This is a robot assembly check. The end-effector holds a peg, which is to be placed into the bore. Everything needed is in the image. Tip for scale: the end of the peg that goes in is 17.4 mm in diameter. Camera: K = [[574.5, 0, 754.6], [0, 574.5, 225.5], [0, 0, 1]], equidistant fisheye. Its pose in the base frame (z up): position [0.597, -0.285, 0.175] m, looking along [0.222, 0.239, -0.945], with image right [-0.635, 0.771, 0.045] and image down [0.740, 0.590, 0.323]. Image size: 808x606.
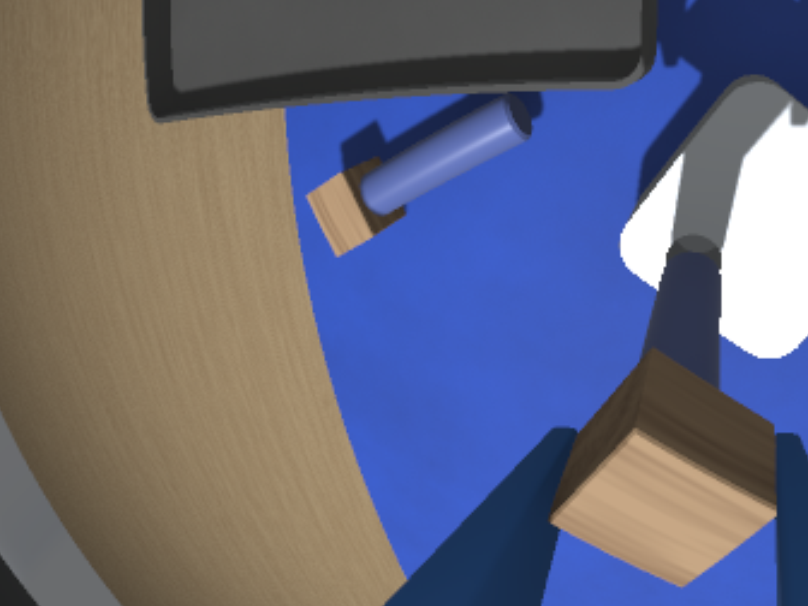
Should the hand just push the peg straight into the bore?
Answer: Yes. It's lined up and straight, so slide it straight in.

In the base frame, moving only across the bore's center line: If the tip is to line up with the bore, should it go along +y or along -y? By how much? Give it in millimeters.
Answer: 0.0 mm

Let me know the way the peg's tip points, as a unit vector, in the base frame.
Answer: [0.00, 0.00, -1.00]

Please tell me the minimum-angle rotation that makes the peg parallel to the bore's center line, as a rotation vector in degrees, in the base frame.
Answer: [0, 0, 0]

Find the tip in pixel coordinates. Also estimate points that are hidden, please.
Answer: (691, 278)

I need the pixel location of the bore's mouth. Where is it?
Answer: (693, 261)

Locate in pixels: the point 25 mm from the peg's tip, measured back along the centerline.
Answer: (685, 318)

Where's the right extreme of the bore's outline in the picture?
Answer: (722, 265)

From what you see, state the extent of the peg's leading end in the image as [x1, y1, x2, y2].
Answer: [666, 254, 716, 300]

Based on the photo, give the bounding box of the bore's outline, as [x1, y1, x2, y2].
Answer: [665, 234, 722, 287]

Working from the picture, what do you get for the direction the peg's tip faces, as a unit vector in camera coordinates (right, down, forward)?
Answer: [-0.05, -0.32, 0.95]

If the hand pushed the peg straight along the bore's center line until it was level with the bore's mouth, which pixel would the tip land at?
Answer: (693, 261)
